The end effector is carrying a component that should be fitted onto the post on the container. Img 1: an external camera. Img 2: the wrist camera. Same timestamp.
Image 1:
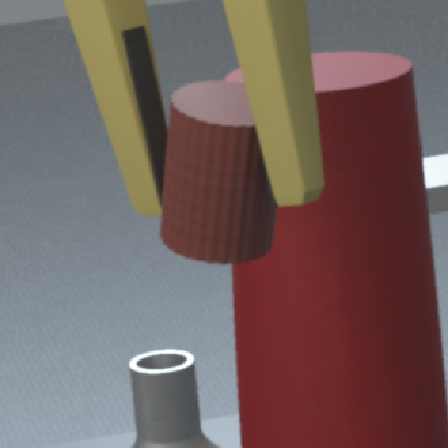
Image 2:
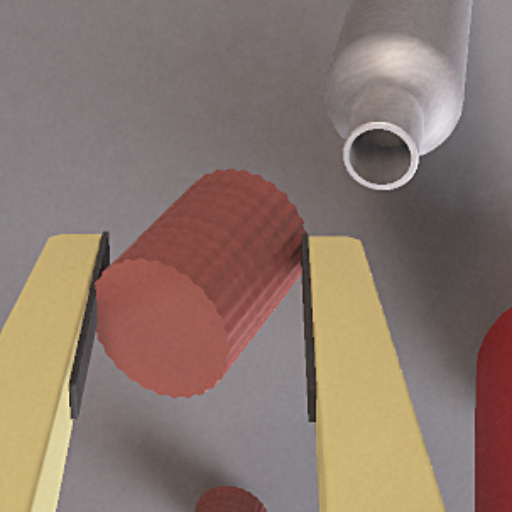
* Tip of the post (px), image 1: (161, 361)
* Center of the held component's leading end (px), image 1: (216, 238)
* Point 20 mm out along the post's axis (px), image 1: (150, 248)
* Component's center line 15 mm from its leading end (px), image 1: (224, 153)
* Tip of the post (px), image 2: (379, 157)
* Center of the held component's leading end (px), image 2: (244, 232)
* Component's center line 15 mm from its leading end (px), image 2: (192, 291)
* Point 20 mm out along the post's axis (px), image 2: (365, 227)
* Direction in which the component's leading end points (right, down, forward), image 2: [0.42, -0.32, 0.85]
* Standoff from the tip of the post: 23.8 mm
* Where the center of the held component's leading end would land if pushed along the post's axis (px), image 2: (275, 149)
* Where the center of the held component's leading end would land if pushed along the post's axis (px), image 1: (228, 376)
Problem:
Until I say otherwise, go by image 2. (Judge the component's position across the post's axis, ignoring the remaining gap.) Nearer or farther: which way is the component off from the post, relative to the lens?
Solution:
Farther
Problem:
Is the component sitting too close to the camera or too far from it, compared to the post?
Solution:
Too far
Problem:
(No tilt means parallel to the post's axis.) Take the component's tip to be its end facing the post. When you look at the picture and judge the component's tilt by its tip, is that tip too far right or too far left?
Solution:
The tip is too far right.
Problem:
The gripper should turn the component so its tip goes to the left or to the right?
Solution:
So the tip goes to the left.
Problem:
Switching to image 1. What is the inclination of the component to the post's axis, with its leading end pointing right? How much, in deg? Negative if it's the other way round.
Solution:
-10
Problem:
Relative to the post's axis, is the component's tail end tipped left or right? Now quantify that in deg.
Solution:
10° right
